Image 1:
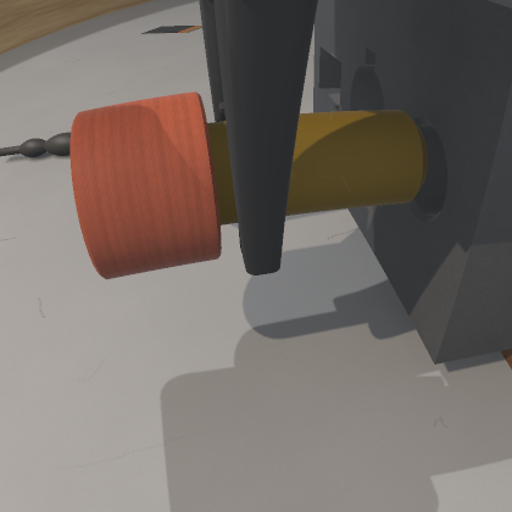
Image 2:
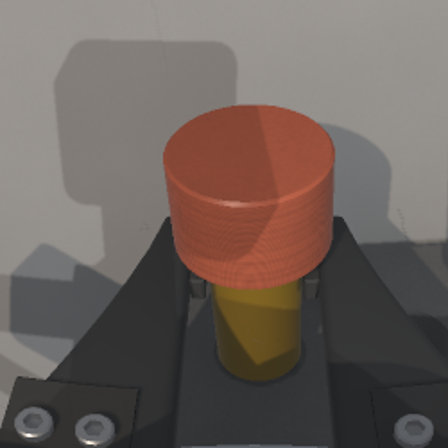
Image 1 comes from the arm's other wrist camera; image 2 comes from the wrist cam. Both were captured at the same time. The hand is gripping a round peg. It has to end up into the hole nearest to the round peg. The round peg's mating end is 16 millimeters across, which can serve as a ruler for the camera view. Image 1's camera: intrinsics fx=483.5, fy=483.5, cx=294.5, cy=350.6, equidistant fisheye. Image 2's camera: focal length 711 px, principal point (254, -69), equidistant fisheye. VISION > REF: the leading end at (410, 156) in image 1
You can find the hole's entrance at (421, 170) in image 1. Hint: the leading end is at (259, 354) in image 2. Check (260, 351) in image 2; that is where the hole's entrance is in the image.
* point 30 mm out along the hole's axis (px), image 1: (248, 185)
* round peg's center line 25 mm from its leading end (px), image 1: (264, 167)
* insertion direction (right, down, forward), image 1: [0.97, -0.17, 0.15]
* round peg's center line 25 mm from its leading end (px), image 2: (255, 270)
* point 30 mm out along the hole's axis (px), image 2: (260, 247)
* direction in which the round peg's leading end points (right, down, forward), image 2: [0.04, 0.94, 0.33]
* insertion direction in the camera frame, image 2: [0.00, 0.95, 0.31]
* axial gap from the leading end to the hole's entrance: 2.5 mm
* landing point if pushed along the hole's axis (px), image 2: (259, 362)
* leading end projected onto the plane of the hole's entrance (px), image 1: (424, 155)
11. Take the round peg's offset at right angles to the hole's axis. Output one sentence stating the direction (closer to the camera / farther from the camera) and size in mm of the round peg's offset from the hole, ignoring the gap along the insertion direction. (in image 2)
The round peg is 2.9 mm closer to the camera.
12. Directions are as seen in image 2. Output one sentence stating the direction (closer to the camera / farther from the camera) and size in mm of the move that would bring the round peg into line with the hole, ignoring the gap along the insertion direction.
Move it 2.9 mm farther from the camera.
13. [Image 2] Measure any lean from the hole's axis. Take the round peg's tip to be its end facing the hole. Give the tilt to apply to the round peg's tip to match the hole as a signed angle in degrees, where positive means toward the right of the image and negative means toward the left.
-2.1°
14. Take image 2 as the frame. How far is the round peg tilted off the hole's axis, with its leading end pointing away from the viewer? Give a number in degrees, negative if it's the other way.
1.0
